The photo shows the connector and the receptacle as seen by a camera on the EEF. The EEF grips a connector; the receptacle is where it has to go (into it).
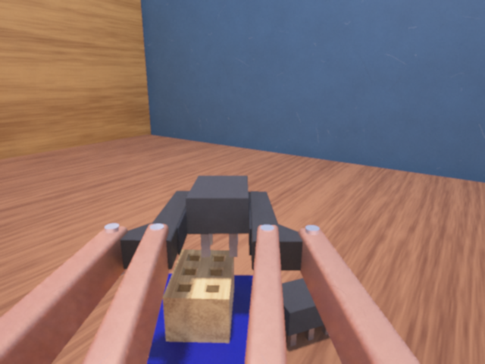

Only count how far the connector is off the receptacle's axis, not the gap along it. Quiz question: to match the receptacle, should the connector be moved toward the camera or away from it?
Toward it
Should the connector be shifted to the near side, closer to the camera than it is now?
Yes
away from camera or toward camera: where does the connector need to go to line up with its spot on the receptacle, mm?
toward camera, 7.1 mm
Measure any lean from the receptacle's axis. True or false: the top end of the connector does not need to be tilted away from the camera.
True
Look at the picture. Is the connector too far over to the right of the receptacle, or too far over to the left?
right
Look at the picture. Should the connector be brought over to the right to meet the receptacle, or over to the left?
left
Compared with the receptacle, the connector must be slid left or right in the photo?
Left
